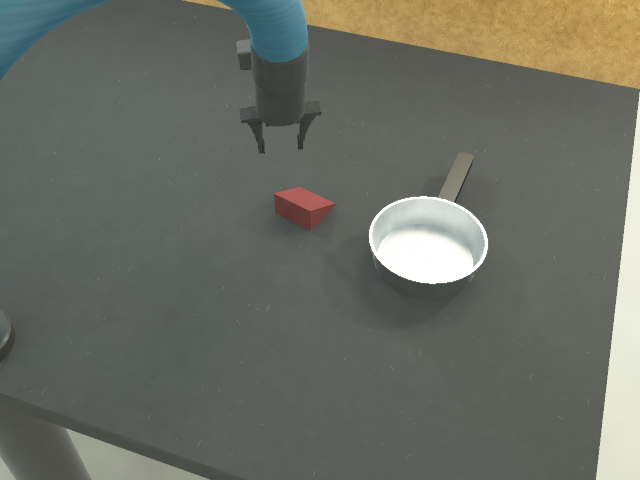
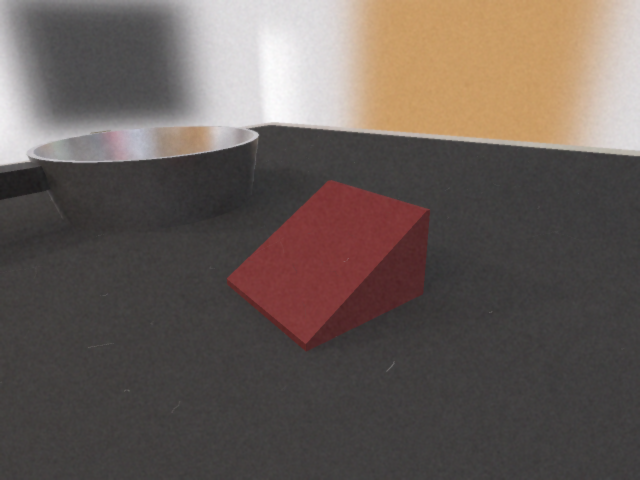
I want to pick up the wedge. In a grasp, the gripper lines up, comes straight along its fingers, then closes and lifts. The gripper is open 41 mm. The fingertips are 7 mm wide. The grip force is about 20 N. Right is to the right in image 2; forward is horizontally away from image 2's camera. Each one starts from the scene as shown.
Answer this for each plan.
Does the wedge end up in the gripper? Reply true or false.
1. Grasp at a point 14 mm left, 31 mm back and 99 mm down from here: false
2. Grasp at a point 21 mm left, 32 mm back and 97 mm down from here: false
